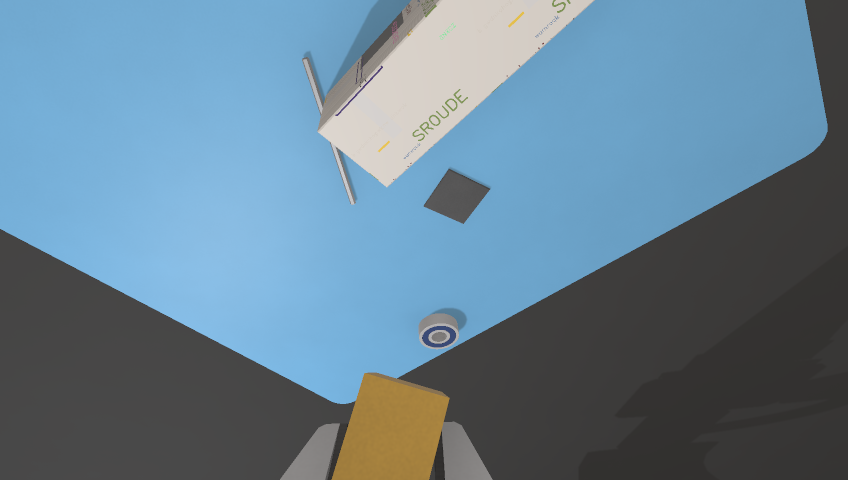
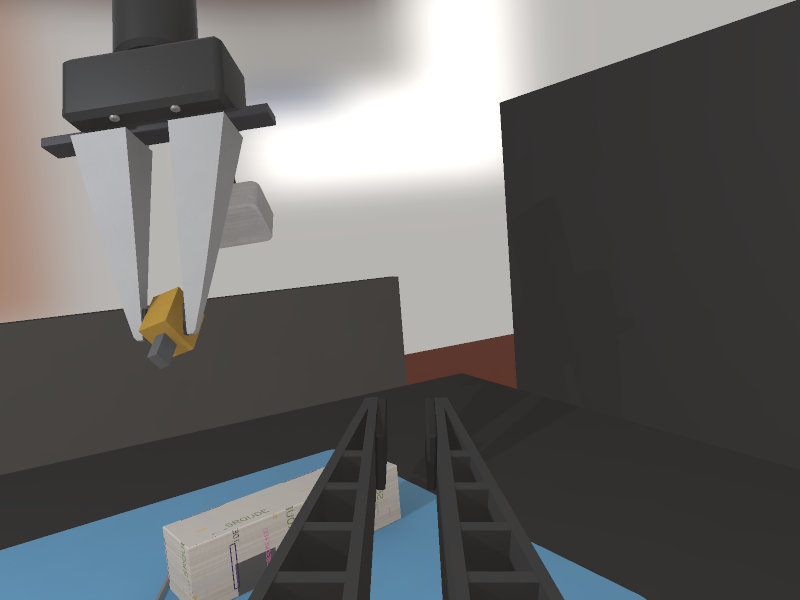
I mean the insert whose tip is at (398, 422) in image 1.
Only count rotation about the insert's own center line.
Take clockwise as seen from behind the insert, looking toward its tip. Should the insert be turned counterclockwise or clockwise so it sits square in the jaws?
Counterclockwise

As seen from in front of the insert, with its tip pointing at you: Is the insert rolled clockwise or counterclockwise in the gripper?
Counterclockwise
